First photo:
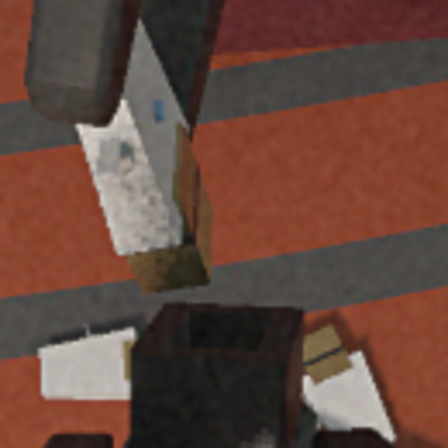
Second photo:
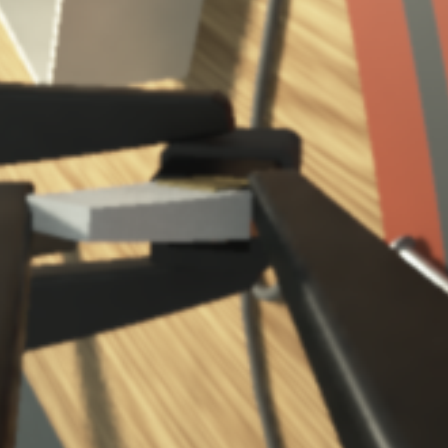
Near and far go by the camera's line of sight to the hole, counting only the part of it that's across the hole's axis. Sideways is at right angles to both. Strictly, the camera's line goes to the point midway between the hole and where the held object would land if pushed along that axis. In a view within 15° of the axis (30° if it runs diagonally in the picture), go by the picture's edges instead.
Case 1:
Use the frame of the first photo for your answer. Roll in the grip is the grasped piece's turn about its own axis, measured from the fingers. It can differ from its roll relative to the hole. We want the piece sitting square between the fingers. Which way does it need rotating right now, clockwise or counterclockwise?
It needs rotating counterclockwise, by 7°.

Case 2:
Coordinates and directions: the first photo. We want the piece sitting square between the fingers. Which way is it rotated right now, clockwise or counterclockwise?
Right now it's rotated clockwise, by 7°.

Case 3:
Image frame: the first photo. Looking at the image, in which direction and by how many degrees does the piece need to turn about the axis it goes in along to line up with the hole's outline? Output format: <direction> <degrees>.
clockwise 4

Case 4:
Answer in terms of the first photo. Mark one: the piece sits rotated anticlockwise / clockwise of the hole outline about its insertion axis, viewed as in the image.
anticlockwise

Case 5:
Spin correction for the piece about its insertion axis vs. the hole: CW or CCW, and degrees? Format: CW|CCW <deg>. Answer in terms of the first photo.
CW 4

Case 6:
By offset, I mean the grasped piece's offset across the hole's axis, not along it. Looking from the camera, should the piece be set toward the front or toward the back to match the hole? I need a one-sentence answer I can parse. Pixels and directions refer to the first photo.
It should be set toward the front.

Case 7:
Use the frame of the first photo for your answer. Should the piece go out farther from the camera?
No

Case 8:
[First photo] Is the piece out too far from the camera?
Yes

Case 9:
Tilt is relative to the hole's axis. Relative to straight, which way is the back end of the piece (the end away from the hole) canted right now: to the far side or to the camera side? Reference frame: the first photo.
Camera side

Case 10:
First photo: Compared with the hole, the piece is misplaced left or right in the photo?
Left

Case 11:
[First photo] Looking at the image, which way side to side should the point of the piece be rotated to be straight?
Left
